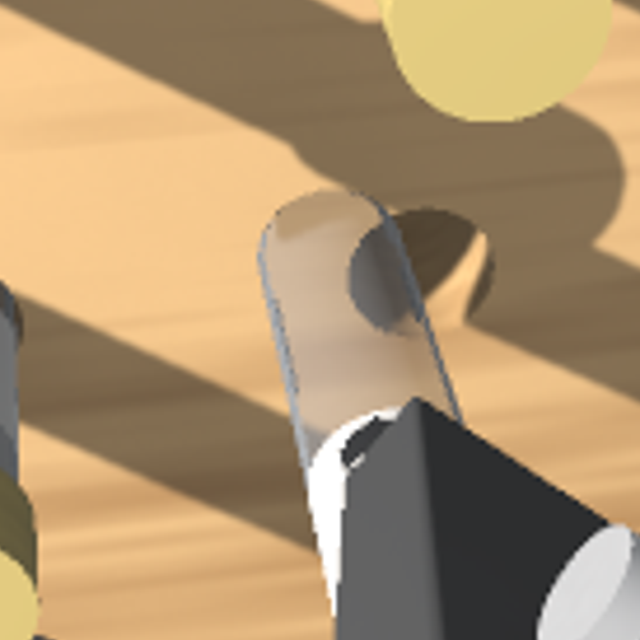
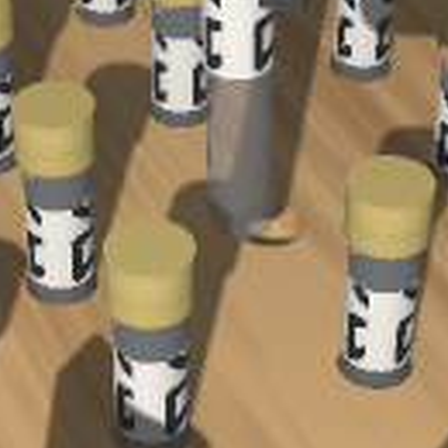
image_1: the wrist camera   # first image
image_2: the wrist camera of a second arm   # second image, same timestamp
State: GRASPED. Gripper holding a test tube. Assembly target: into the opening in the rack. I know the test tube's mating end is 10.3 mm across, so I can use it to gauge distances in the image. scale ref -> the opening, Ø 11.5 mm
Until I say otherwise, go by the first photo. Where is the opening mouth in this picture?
x=421, y=274

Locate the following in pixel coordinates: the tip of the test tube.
x=328, y=248

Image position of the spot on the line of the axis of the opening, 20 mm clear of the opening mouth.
x=467, y=421

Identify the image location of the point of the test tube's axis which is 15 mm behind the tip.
x=358, y=356

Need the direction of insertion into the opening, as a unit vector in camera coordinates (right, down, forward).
[-0.16, -0.62, 0.77]

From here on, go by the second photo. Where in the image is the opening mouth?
x=269, y=224

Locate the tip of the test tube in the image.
x=242, y=219

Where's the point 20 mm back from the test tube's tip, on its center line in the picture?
x=239, y=114

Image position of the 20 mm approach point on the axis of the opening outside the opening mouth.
x=273, y=125

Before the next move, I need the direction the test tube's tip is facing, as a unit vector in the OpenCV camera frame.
[0.03, 0.78, 0.62]

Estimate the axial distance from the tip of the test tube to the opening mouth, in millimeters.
9.7

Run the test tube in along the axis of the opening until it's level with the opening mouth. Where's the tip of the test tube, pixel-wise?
x=241, y=266

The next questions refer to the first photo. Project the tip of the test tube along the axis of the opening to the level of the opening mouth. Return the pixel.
x=312, y=183

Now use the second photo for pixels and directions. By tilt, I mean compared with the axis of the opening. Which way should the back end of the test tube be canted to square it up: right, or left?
It should be canted right.

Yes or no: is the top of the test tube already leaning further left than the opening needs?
yes

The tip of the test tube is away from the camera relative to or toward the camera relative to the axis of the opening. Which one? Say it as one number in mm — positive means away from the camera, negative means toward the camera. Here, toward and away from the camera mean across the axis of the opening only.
-11.1

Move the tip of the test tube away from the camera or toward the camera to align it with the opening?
Away

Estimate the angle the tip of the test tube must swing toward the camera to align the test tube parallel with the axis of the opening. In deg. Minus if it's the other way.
1

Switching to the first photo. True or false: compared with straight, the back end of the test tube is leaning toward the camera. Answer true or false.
true

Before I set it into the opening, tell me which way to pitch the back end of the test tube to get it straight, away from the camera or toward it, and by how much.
Away from the camera by 2°
